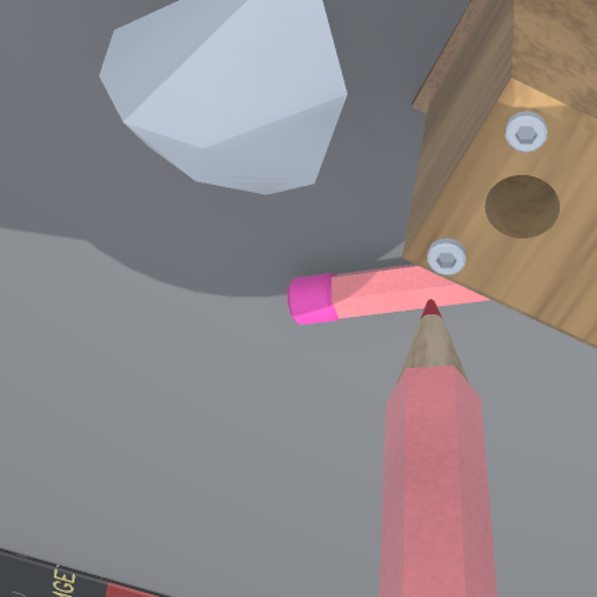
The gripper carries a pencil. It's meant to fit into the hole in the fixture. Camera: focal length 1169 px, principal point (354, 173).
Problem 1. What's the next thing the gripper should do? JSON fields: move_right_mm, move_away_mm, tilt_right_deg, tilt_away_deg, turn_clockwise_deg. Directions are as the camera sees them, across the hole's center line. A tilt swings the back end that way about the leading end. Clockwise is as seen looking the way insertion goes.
{"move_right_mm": 11.7, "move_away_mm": 2.8, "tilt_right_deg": -5, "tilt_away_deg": 3, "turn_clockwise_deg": 0}
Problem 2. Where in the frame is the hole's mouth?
(522, 207)
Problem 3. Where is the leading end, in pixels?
(431, 302)
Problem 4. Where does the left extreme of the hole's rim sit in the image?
(485, 204)
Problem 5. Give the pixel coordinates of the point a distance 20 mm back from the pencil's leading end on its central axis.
(433, 398)
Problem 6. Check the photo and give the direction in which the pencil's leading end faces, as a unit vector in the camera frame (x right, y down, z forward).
[0.05, -0.45, 0.89]
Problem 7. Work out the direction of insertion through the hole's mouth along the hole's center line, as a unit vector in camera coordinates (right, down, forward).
[0.13, -0.50, 0.86]
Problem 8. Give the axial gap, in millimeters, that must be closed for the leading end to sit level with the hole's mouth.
30.0 mm
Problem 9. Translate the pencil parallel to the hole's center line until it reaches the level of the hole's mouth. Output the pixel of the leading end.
(446, 185)
